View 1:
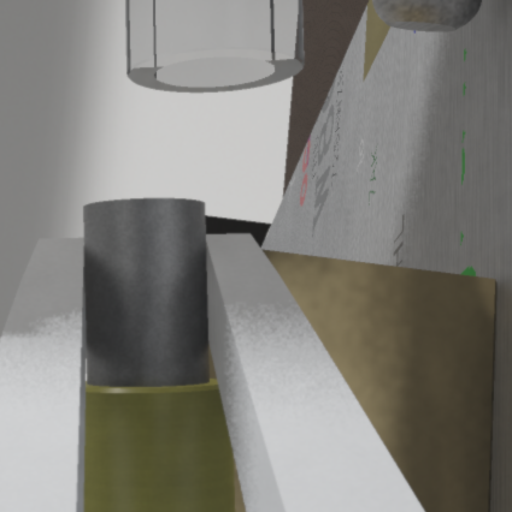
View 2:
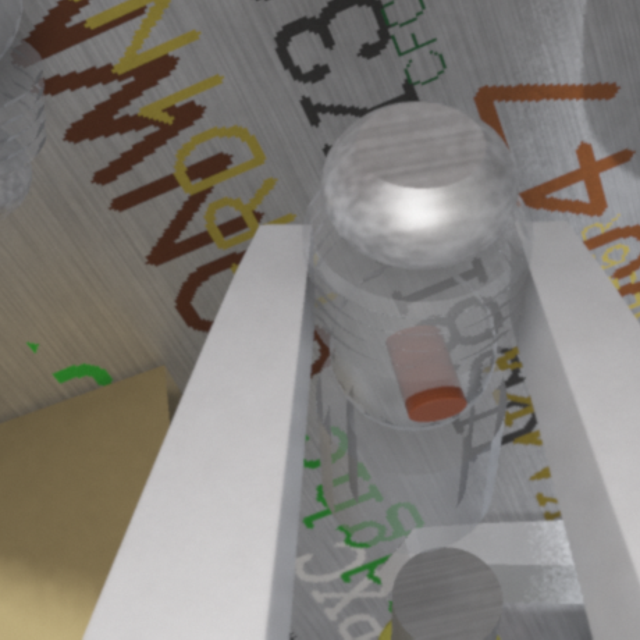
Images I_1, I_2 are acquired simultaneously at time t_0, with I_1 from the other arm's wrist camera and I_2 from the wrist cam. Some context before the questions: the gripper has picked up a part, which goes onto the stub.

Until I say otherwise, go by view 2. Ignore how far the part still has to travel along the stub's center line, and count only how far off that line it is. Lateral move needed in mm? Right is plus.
7.7 mm

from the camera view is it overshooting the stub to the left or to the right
to the left

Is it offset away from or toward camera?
Away

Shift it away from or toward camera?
Toward

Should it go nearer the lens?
Yes
